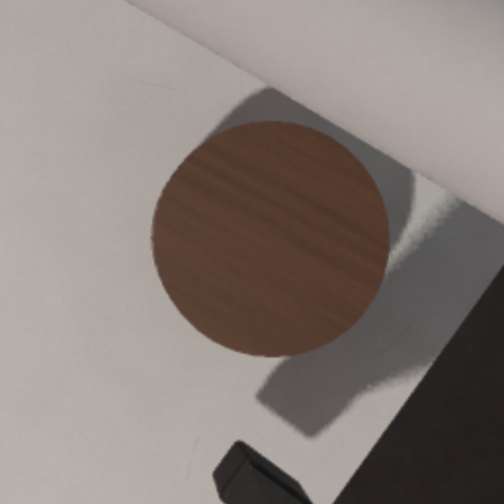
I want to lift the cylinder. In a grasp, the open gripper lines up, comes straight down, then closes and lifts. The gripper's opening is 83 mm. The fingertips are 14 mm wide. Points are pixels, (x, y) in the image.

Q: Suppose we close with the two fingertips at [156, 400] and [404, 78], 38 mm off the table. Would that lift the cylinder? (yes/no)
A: no
